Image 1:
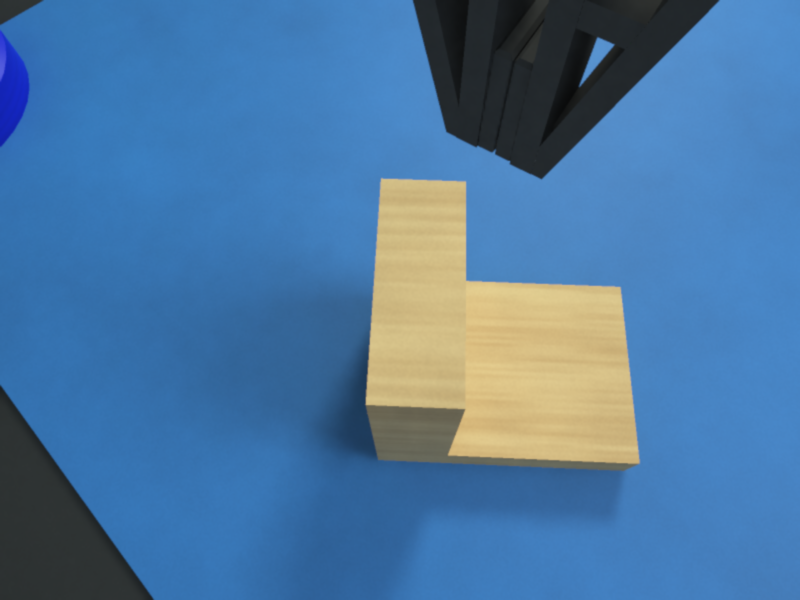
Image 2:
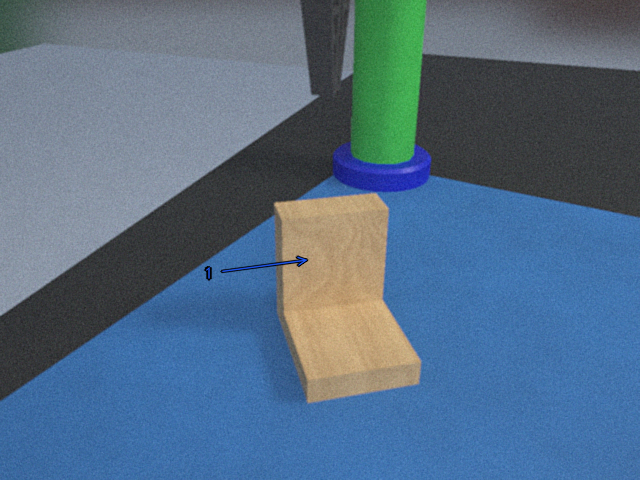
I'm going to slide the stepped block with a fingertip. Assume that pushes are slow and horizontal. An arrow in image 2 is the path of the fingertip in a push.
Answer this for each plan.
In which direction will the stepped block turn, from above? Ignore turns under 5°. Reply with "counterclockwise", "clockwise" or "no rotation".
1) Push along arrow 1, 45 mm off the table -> clockwise
